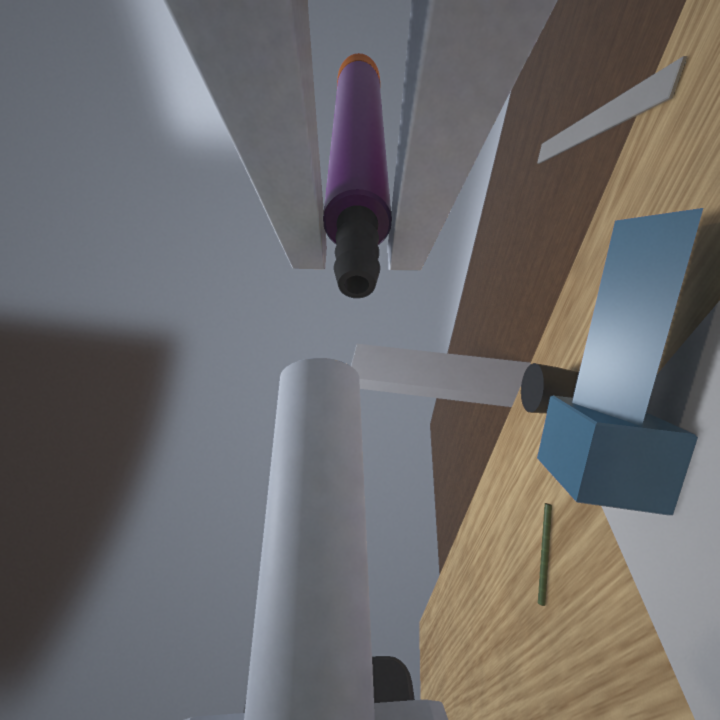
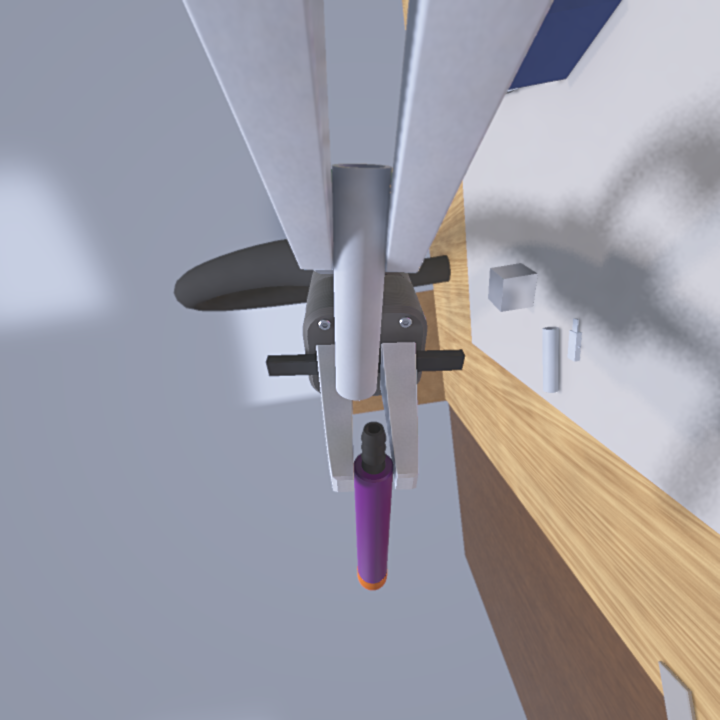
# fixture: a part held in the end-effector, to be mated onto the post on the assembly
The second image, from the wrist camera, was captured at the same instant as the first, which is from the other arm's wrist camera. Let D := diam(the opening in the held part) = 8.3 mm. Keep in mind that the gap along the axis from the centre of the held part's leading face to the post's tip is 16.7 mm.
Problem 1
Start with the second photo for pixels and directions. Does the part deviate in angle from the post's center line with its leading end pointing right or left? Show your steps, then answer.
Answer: Leading end at x=356, y=387
50 mm back along its center line: x=361, y=170
If it were straight, that would be at x=350, y=169
The difference has a component of 11.8 px right
At about 5.59 px/mm, that's 11.8 / 5.59 = 2.1 mm
Its rear end leans asin(2.1 / 50) = 2° that way, so its leading end points left
Answer: Left
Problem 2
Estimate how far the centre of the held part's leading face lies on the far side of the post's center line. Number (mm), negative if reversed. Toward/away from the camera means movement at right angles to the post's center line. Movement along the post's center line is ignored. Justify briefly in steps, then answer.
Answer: The second photo: leading end at x=356, y=387, post at x=373, y=428
The first photo: leading end at x=320, y=377, post at x=356, y=285
Let g be the gap along the axis, d the offset away from the second photo's camera, and s the offset to the right in the second photo
s ≈ -4.8 mm
In the second photo it looks 10.5 mm out along the axis: 0.7 g + 0.71 d + 0.02 s = 10.5
In the first photo it looks 12.4 mm out along the axis: 0.69 g - 0.73 d + 0.03 s = 12.4
Solving: g = 16.6 mm, d = -1.5 mm
Answer: -1.5
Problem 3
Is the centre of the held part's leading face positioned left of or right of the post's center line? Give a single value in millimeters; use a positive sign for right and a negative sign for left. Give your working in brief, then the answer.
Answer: Leading end at x=356, y=387, post at x=373, y=428
Gap along the axis ≈ 16.7 mm
Pushed straight on, it lands at x=357, y=432
Its miss has a component of 16.3 px left
Scale that way ≈ 3.39 px/mm
Offset = 16.3 / 3.39 = 4.8 mm
Answer: -4.8
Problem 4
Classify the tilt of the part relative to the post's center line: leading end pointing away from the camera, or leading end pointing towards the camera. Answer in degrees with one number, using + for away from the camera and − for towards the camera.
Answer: 1
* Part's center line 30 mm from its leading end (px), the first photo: x=311, y=677
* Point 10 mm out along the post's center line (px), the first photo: x=356, y=333
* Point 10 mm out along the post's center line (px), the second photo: x=374, y=403
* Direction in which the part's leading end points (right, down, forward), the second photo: [-0.03, 0.82, 0.57]
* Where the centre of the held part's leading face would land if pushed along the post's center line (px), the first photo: x=327, y=290
